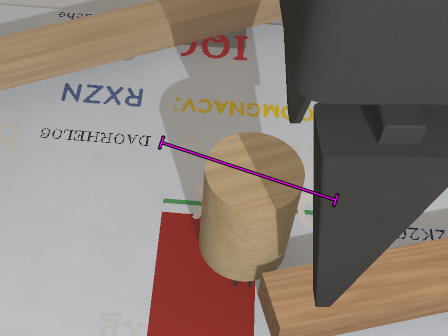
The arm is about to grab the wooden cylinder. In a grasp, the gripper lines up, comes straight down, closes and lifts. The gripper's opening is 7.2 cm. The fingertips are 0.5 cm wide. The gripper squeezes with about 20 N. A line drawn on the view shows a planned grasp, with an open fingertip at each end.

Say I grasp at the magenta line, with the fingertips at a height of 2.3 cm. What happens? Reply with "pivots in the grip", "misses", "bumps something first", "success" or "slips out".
slips out
